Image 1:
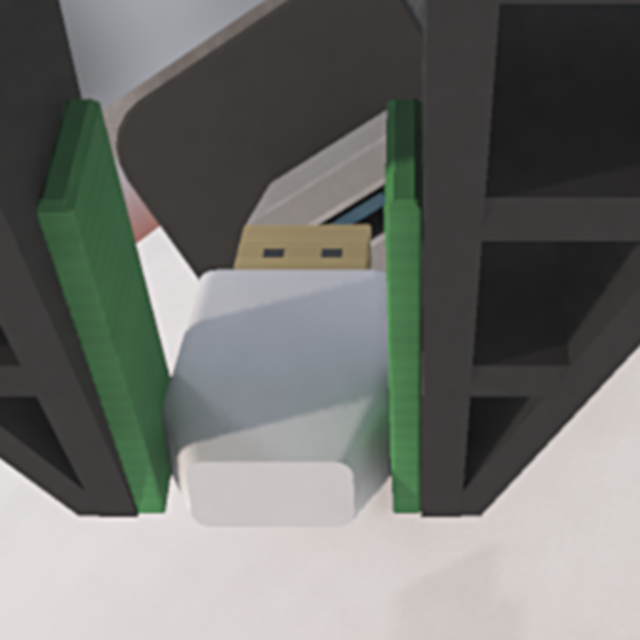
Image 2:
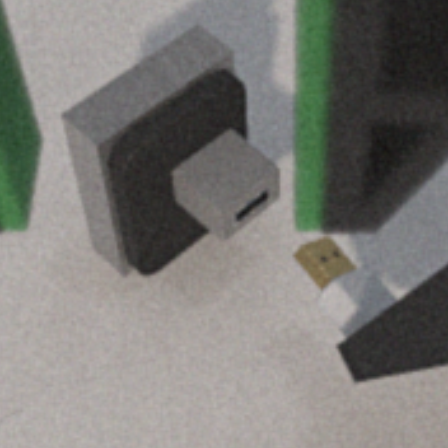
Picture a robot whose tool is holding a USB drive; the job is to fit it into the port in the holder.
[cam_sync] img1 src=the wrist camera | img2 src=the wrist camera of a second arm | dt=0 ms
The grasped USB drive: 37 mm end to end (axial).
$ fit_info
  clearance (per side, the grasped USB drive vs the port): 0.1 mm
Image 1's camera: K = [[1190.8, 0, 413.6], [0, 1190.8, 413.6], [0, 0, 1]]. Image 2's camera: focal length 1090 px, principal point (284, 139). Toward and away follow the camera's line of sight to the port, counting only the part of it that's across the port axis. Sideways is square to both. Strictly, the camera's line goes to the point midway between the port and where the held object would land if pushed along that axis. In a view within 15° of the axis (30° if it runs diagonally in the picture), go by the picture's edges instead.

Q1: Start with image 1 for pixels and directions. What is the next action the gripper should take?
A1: Tilt the USB drive's back end 12.6° up in the image, pivoting on its leading end. Twist it 32.0° counterclockwise, as seen from its back end. Shift the USB drive 3 mm right and 4 mm down in the image. Then guide it straight in.

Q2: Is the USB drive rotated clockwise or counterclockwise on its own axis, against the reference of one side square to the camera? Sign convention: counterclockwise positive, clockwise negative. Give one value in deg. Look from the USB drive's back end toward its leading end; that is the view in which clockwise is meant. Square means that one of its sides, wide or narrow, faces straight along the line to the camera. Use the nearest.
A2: 10.5
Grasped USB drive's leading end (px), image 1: (308, 244)
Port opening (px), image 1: (353, 227)
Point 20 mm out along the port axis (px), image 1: (338, 280)
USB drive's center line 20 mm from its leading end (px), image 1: (291, 361)
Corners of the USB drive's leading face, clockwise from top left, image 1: (243, 223), (370, 223), (371, 265), (247, 265)
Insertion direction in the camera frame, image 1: [0.02, -0.40, 0.91]
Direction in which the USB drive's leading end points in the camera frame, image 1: [0.00, -0.59, 0.80]
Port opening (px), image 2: (252, 205)
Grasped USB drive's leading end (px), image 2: (310, 245)
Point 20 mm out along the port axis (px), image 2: (306, 251)
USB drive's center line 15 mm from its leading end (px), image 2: (349, 291)
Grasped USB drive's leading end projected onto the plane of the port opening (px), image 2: (251, 195)
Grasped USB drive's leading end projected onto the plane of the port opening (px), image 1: (328, 192)
